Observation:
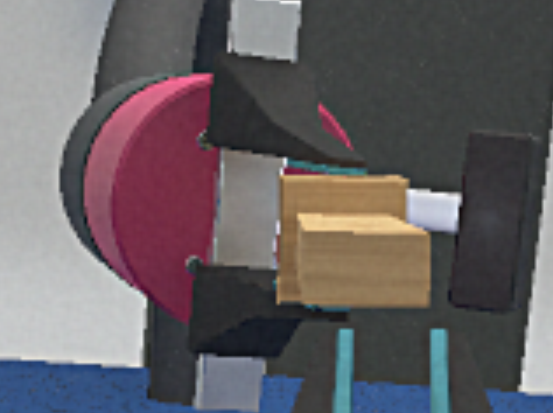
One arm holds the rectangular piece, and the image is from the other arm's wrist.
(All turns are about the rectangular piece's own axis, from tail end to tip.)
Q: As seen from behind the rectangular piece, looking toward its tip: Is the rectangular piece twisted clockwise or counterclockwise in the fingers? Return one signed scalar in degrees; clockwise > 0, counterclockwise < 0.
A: 5
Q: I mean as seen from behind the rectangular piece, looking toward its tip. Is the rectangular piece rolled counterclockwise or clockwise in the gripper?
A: Clockwise
